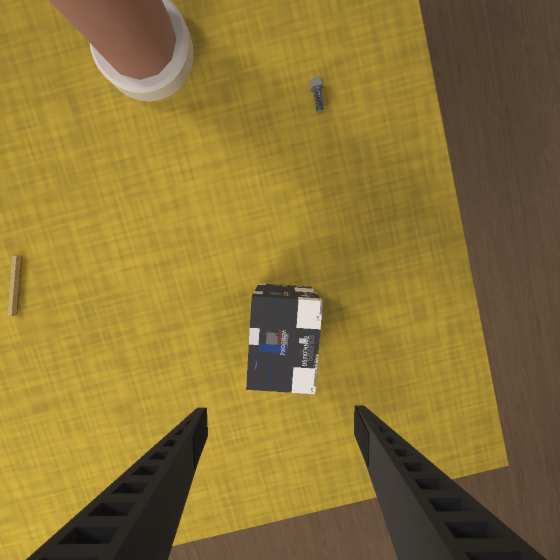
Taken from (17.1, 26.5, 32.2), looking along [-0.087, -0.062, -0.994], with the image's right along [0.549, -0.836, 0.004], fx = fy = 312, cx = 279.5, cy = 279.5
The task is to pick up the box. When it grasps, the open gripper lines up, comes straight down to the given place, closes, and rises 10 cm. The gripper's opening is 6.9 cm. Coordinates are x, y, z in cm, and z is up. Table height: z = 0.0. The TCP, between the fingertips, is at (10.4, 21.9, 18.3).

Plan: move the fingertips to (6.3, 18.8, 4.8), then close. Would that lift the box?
No.
